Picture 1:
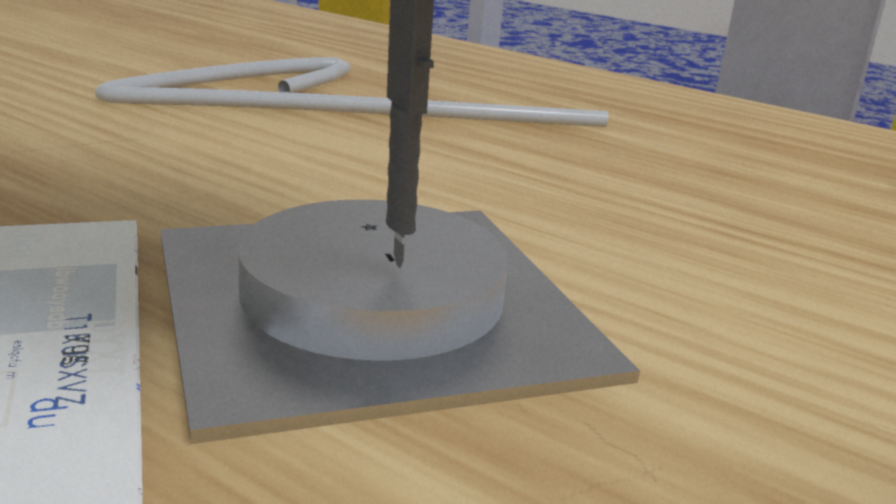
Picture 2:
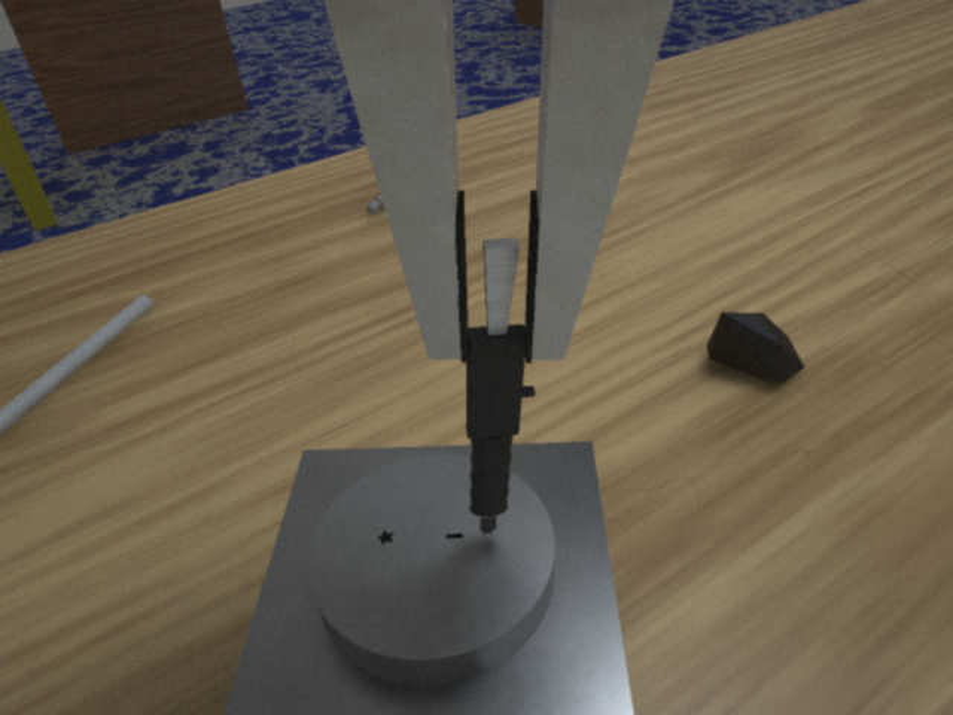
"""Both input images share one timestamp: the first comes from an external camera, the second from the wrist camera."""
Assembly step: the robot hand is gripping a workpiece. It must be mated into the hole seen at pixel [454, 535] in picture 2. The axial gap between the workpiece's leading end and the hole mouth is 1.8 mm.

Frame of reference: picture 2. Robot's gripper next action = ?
Tilt the workpiece's tail end 4° left and 3° away from the camera, pivoting on its bottom. Twist it 9° clockwise, as seen from its tail end. Move the workpiece 8.8 mm left and 1.7 mm away from the camera. Then guide it straight in.
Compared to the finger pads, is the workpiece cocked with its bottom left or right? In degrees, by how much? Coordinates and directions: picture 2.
Left, 2°
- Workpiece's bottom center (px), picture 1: x=398, y=266
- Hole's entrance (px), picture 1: x=390, y=257
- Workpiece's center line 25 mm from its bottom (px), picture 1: x=403, y=165
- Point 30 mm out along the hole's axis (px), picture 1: x=396, y=135
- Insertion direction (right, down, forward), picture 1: [-0.07, 0.91, 0.40]
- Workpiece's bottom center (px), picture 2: x=487, y=532
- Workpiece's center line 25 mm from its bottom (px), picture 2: x=490, y=470
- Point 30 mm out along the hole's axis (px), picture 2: x=443, y=456
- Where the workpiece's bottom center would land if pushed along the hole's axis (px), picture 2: x=487, y=537
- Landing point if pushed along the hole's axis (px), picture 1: x=398, y=273
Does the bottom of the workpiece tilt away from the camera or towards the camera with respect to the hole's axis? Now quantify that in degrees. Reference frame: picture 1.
Away, 5°
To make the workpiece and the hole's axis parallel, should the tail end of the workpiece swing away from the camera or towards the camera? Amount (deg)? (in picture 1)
Away, 5°
